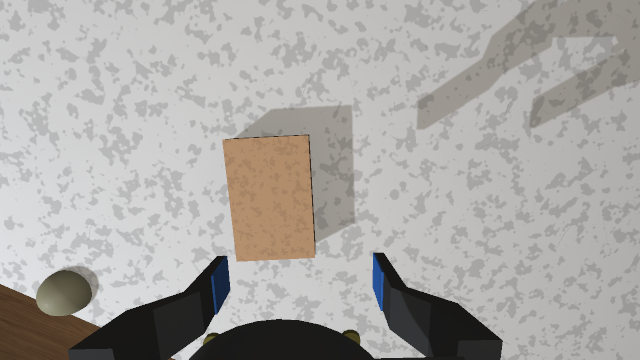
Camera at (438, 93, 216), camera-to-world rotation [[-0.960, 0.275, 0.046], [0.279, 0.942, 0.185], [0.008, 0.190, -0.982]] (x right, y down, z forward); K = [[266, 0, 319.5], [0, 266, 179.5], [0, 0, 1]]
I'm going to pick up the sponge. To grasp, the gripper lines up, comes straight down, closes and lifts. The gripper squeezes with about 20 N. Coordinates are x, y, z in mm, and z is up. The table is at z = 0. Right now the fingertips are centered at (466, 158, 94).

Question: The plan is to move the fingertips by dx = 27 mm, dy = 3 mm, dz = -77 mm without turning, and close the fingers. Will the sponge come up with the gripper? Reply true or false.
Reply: true
